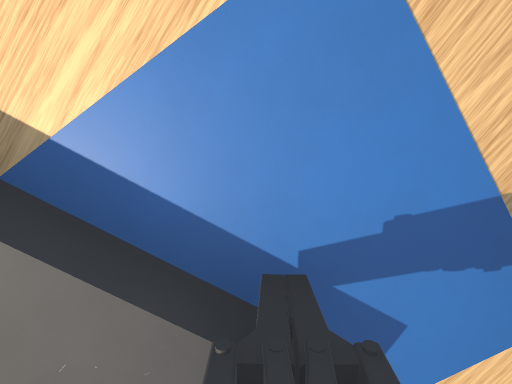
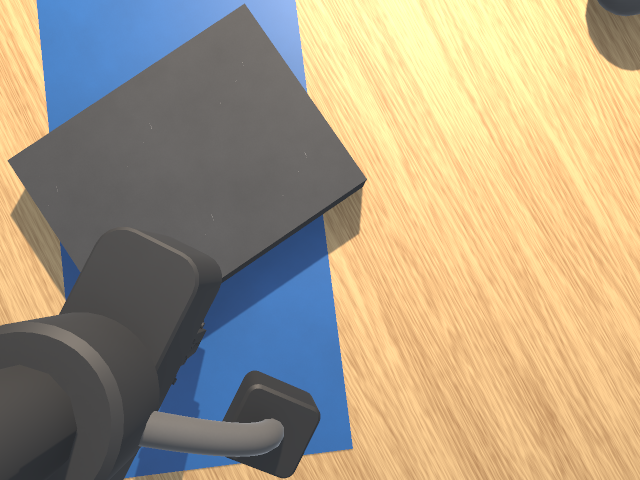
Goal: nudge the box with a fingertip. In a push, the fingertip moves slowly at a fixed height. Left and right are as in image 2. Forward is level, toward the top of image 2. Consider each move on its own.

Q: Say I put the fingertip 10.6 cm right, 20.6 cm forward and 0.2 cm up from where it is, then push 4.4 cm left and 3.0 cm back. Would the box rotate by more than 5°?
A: No

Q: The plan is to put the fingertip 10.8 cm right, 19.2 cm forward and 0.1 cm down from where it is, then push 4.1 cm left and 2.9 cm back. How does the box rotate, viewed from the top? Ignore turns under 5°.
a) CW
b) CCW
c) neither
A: c

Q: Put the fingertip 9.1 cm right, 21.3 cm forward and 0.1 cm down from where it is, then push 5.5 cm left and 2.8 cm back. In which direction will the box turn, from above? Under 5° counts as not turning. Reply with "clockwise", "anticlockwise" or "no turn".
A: anticlockwise
